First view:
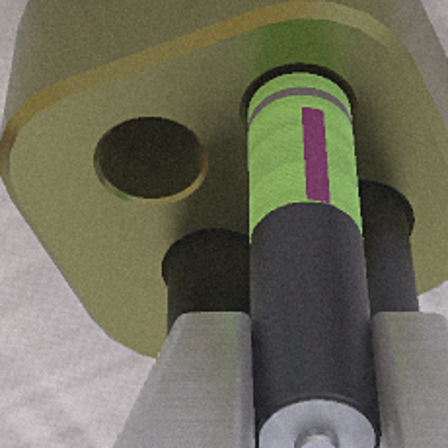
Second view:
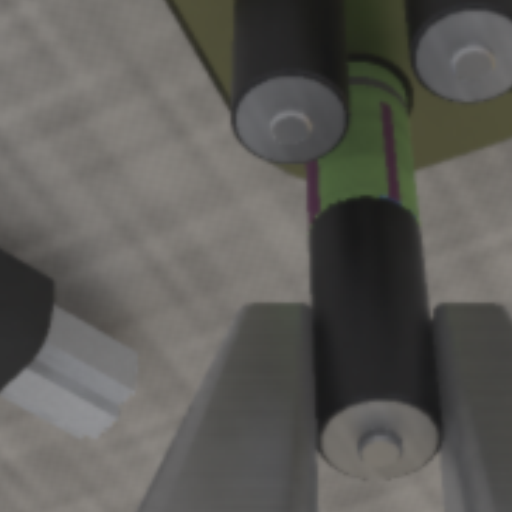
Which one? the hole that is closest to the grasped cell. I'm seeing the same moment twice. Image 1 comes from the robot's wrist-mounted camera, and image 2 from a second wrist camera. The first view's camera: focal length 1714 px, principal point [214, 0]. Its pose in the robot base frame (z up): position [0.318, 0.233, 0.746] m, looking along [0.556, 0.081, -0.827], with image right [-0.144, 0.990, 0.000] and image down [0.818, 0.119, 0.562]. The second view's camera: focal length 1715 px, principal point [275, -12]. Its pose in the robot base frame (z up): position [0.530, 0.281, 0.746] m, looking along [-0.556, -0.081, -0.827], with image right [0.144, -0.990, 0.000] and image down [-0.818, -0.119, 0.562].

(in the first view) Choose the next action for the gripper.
It's lined up and straight, so guide it straight in.
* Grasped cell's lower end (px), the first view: [299, 112]
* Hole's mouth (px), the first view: [298, 110]
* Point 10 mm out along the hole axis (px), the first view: [302, 173]
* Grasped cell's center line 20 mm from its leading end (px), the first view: [306, 242]
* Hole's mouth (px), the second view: [355, 99]
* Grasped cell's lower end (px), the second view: [354, 100]
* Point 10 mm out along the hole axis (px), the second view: [358, 163]
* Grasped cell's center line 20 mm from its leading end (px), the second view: [364, 236]
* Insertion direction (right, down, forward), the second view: [0.00, -0.56, 0.83]
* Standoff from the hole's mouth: 0 mm
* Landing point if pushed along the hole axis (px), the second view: [354, 99]
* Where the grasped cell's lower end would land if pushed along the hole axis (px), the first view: [299, 110]
